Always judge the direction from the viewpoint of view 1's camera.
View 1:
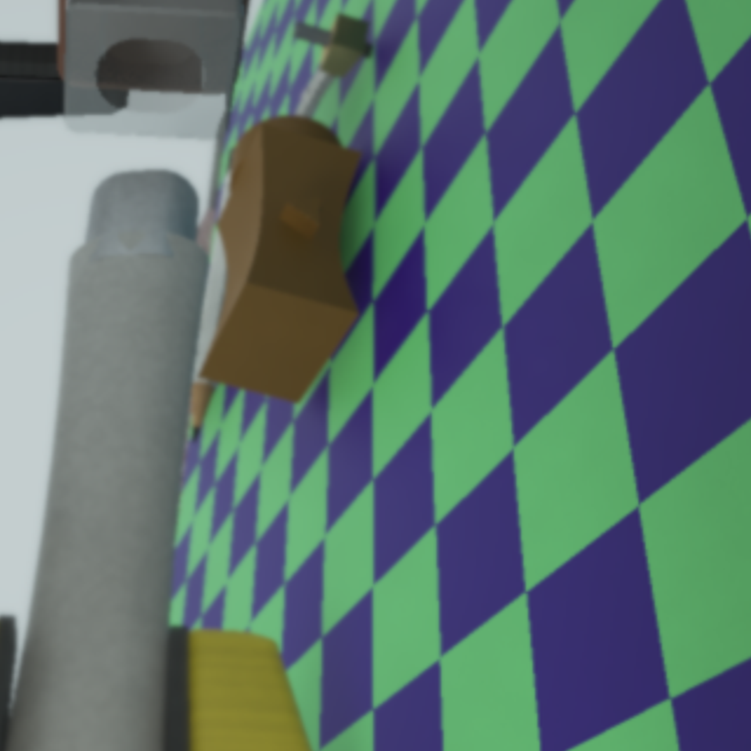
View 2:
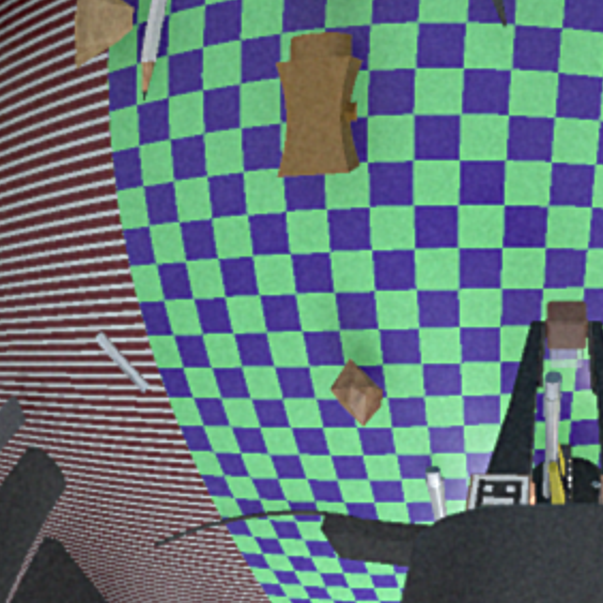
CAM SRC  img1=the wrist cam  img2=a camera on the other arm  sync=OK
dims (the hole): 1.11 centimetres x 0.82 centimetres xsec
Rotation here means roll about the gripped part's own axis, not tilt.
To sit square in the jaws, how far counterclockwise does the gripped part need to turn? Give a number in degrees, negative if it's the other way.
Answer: -12
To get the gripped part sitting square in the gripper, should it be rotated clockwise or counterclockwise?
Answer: Clockwise
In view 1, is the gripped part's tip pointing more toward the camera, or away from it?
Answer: Away
